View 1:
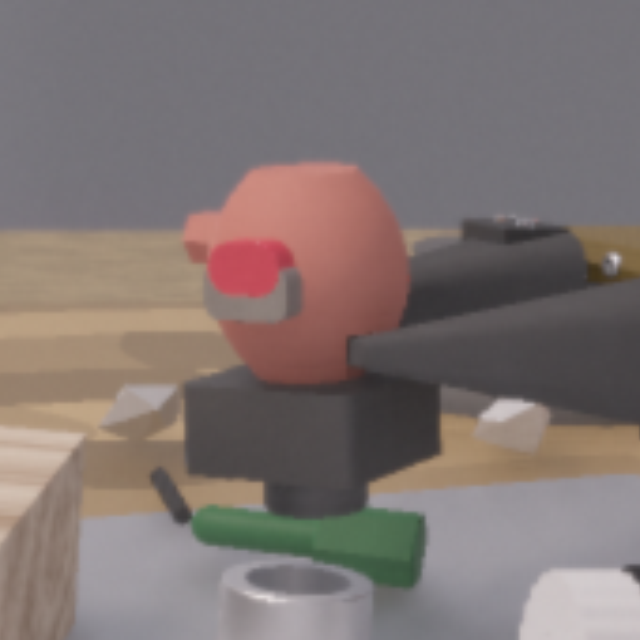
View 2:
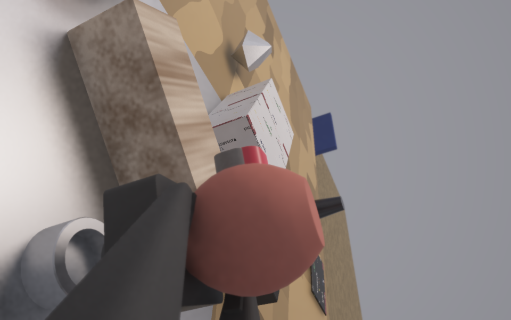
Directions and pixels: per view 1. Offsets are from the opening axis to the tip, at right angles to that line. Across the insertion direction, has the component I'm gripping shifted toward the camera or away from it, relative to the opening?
It has shifted away from the camera.

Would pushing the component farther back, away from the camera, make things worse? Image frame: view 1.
Yes

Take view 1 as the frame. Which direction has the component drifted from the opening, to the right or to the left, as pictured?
It has drifted to the right.

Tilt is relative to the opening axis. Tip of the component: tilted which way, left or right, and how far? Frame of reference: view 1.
6° to the right
